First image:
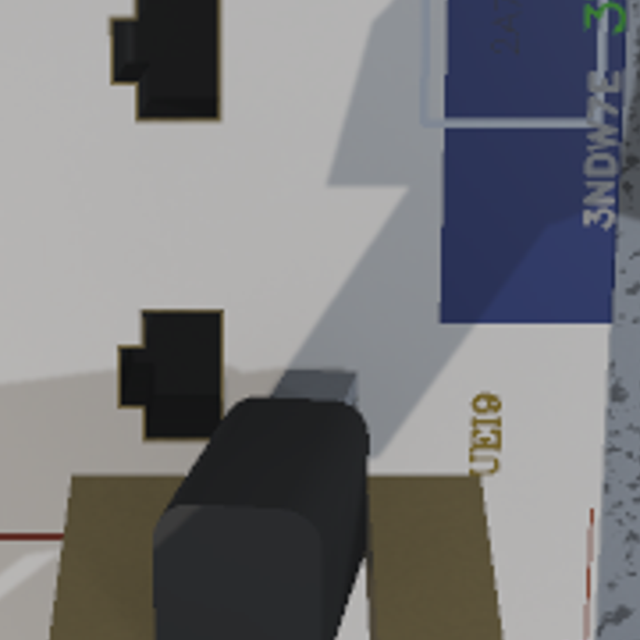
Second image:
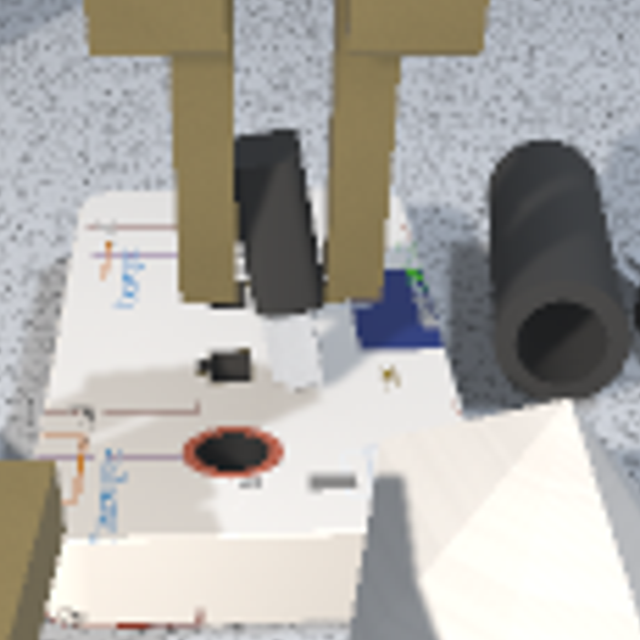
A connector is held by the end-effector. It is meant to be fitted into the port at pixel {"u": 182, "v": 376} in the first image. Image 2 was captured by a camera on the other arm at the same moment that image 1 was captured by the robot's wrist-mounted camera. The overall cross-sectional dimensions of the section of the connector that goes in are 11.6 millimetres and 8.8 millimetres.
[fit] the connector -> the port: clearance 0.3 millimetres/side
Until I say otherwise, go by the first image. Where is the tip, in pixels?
[322, 429]
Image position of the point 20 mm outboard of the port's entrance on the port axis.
[171, 442]
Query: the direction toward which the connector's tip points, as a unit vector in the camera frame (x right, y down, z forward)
[0.17, -0.28, 0.95]
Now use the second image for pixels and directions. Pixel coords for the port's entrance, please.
[230, 366]
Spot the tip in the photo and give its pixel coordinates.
[303, 372]
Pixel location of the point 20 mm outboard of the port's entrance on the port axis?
[228, 263]
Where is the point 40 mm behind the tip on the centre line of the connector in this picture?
[264, 161]
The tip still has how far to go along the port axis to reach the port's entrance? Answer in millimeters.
1.1 mm
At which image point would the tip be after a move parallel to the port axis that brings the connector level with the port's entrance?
[303, 377]
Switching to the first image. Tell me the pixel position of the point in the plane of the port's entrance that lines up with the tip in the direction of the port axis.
[321, 426]
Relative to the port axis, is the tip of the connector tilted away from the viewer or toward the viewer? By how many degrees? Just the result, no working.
toward, 1.0°
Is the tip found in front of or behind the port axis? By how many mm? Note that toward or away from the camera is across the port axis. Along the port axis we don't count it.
behind, 4.3 mm
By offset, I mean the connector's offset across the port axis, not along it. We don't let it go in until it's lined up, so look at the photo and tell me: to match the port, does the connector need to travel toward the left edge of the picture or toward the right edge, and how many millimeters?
Toward the left edge, 13.2 mm
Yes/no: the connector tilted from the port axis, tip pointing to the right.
yes
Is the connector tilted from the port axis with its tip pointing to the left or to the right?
right
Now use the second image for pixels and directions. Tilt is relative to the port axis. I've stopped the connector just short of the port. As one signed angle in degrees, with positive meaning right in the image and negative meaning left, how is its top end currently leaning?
-9.6°
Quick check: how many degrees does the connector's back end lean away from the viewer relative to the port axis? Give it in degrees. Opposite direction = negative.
-0.9
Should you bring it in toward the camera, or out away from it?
Out away from it
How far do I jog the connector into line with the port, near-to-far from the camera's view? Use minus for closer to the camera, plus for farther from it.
+4.4 mm
